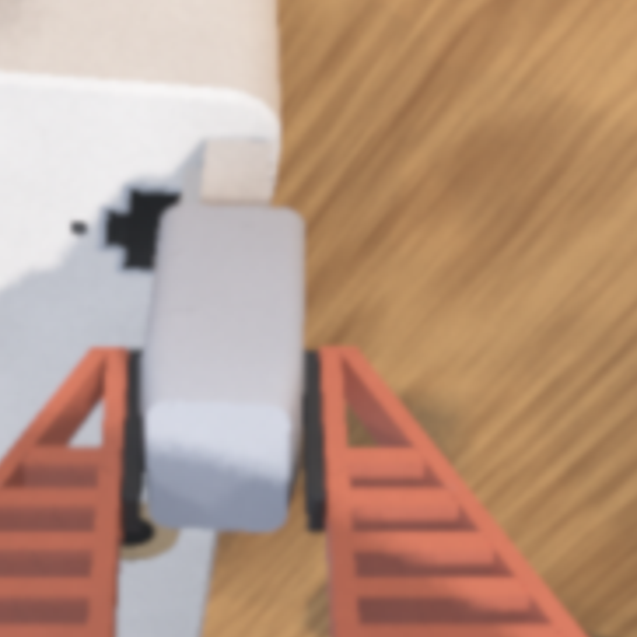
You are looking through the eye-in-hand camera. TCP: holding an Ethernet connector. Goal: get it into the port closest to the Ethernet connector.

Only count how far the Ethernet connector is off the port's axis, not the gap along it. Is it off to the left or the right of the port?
right

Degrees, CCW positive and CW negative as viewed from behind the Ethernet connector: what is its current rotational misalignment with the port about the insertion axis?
5°

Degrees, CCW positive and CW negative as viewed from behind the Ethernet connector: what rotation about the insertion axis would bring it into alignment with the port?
-5°

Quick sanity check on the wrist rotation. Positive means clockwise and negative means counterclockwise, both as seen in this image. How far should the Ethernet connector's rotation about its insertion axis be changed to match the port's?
5°

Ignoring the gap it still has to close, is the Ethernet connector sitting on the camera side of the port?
Yes

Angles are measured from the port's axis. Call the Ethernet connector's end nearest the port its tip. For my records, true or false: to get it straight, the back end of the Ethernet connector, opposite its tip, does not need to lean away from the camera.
False

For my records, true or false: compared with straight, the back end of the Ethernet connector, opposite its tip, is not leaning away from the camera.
True

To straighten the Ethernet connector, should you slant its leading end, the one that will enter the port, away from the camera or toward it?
toward

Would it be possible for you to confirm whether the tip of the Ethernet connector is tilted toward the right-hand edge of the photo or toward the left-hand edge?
It is tilted toward the right-hand edge.

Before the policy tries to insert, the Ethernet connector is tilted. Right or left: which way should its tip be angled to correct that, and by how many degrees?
Left, 3 degrees

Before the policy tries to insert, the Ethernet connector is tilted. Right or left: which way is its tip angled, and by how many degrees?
Right, 3 degrees
